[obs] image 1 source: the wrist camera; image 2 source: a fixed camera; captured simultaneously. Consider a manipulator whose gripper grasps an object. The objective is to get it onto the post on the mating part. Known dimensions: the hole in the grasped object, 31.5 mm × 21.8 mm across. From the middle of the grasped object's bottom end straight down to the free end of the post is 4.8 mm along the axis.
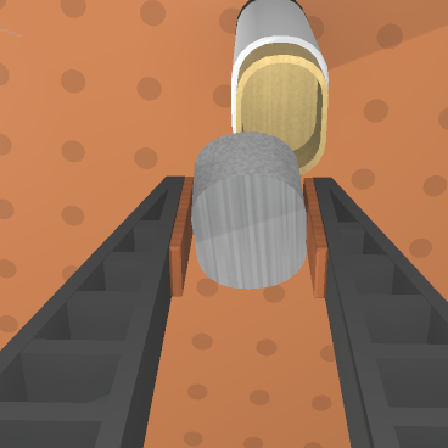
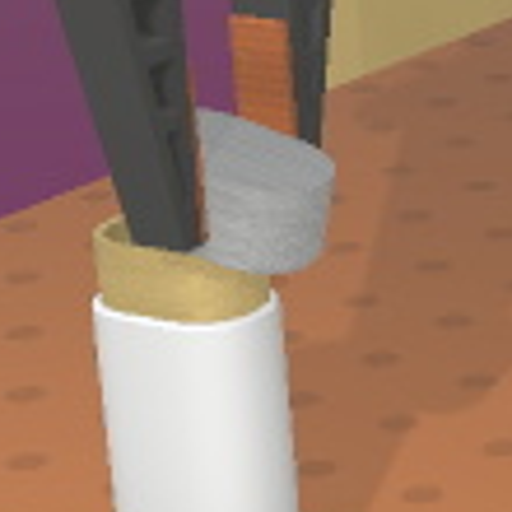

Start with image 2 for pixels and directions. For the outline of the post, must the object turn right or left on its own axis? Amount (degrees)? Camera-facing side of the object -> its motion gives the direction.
left, 4°

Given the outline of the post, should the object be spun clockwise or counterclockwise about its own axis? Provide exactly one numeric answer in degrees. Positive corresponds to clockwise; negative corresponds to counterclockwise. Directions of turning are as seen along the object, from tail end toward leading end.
+4

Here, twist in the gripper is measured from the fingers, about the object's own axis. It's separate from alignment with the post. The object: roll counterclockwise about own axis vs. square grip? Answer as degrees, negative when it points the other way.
+4

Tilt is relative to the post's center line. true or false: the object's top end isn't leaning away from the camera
true

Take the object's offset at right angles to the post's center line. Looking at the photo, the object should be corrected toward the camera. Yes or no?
No

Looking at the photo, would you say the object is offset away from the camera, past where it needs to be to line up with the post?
No

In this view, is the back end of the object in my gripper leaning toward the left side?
No

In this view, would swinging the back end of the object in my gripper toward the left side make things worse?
No

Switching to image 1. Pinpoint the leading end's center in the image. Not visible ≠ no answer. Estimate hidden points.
(247, 189)

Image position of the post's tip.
(281, 119)

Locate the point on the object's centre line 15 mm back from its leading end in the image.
(250, 234)

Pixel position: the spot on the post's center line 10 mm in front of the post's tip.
(283, 134)

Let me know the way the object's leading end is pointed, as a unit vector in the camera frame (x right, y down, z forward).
[-0.02, -0.58, 0.82]

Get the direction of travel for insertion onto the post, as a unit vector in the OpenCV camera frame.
[0.02, -0.36, 0.93]

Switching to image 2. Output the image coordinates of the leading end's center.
(224, 231)

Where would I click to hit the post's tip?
(178, 231)

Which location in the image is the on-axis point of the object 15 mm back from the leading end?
(236, 153)

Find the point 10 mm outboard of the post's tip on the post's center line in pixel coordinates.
(173, 178)

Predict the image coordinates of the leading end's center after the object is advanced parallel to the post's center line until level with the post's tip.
(227, 258)

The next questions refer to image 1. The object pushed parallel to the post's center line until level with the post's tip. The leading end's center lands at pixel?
(247, 180)

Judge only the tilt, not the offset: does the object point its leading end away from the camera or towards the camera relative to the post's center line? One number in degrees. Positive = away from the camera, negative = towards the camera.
-14
